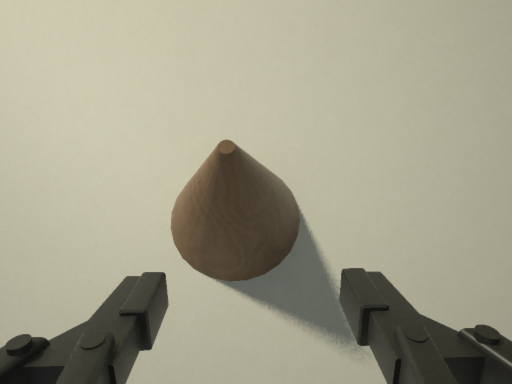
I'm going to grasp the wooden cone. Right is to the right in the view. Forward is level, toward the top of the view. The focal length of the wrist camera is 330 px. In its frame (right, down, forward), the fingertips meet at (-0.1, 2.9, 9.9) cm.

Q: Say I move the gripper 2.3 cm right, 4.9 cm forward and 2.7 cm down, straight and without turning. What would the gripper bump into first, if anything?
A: The wooden cone
